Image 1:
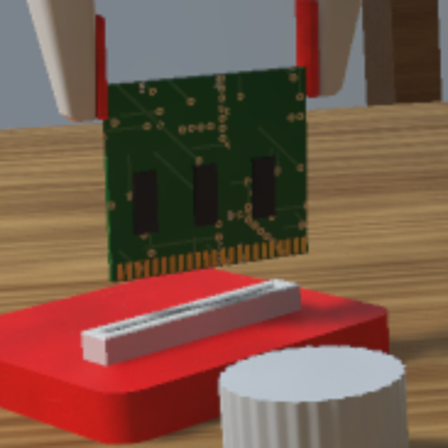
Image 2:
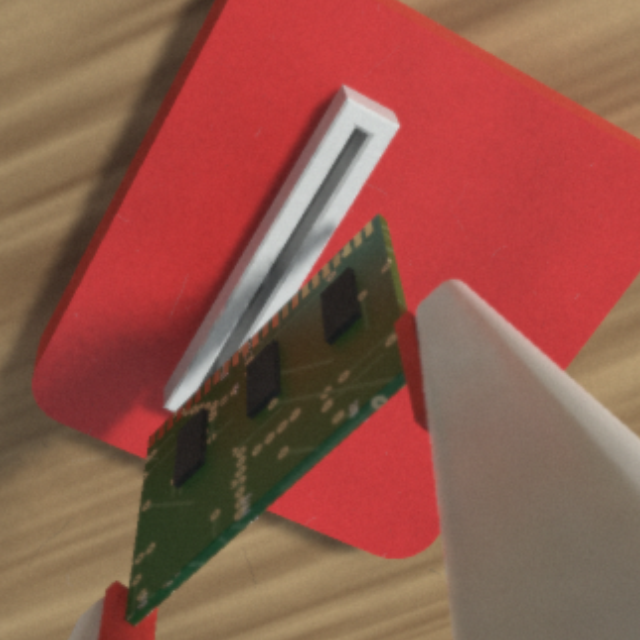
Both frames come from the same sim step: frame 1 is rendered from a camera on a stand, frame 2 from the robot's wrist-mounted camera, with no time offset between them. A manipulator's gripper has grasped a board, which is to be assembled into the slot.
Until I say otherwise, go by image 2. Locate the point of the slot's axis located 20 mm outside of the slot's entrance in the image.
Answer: (285, 342)
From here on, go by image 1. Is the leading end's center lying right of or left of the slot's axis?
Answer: Right
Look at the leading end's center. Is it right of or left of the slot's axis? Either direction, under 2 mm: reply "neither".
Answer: Right
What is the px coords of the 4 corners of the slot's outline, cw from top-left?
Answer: (101, 330), (274, 283), (280, 284), (107, 332)
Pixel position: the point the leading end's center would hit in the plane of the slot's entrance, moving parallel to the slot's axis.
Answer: (213, 300)
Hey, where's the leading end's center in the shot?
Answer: (211, 267)
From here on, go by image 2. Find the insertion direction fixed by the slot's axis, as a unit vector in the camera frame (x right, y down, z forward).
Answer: [-0.05, -0.54, 0.84]
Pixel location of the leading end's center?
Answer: (261, 333)
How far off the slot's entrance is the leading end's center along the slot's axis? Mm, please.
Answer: 7.6 mm
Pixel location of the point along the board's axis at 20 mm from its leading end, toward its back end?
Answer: (262, 404)
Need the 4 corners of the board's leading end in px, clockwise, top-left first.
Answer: (150, 434), (375, 214), (384, 222), (159, 440)
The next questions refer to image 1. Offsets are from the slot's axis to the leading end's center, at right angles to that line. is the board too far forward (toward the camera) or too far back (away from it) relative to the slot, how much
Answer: too far back, 3.8 mm
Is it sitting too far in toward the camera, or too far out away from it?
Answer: Too far out away from it
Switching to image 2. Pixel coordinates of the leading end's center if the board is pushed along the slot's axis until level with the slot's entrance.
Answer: (258, 309)
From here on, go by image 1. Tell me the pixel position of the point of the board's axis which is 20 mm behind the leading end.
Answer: (209, 177)
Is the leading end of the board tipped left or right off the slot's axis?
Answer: Left
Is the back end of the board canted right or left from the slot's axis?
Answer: Right
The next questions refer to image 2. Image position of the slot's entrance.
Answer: (275, 276)
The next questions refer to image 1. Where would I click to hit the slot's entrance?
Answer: (194, 306)
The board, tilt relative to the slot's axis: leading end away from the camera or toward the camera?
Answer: Away
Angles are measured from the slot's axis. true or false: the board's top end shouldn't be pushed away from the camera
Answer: false
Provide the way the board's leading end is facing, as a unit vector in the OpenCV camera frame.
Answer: [0.00, 0.97, 0.26]
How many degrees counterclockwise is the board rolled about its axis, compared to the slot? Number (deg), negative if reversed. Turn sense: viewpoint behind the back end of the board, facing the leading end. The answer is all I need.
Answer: -14
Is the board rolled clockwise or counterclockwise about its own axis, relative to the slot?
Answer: Clockwise
